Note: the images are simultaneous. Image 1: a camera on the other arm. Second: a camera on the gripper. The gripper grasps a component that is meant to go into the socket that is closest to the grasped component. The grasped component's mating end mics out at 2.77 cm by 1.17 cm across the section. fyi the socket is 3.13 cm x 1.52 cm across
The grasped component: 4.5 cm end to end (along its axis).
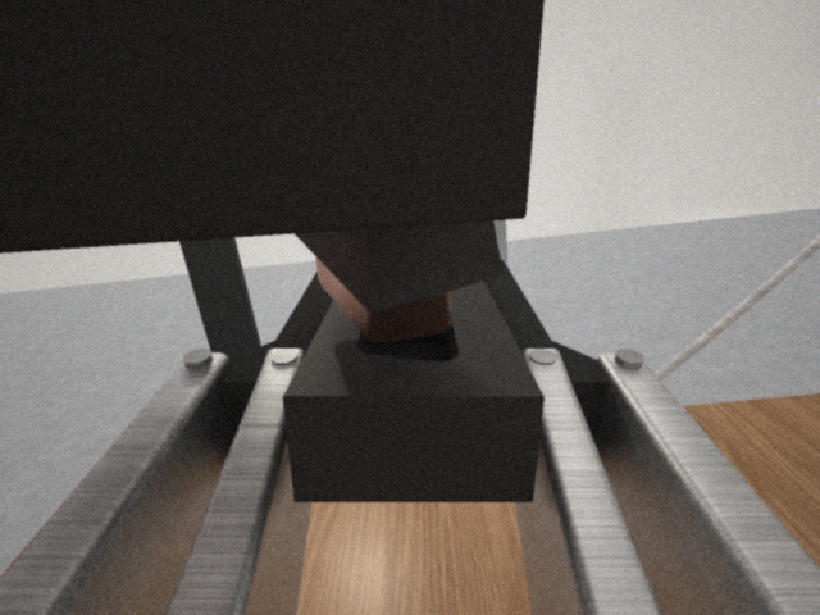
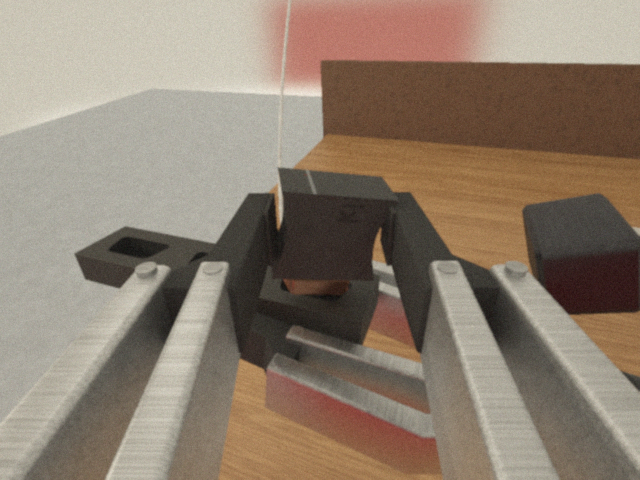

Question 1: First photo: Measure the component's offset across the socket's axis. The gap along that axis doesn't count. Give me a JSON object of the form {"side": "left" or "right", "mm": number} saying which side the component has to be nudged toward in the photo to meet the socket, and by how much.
{"side": "right", "mm": 5.4}
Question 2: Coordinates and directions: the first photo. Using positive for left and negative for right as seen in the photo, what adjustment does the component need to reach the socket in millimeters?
-5.4 mm
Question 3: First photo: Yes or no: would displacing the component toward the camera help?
No
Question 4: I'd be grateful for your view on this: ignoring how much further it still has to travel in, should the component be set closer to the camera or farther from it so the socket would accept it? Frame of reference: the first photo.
farther
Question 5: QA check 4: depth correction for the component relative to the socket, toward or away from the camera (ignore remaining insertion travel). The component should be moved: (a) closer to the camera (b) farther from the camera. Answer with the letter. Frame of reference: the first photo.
b
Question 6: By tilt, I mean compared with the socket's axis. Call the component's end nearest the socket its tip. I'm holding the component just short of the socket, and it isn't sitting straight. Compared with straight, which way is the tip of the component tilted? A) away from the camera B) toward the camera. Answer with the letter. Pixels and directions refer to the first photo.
A
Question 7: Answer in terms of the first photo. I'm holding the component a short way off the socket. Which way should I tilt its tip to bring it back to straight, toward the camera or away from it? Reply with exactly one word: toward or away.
toward
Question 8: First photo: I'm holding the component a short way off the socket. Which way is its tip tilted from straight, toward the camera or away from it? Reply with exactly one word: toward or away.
away
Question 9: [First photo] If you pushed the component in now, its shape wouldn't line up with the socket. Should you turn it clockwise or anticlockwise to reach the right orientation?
Turn it clockwise.
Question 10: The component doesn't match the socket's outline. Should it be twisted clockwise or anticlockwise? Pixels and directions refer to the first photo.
clockwise
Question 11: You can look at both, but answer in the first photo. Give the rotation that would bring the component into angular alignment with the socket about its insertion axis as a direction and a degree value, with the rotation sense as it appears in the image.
clockwise 30.3 deg
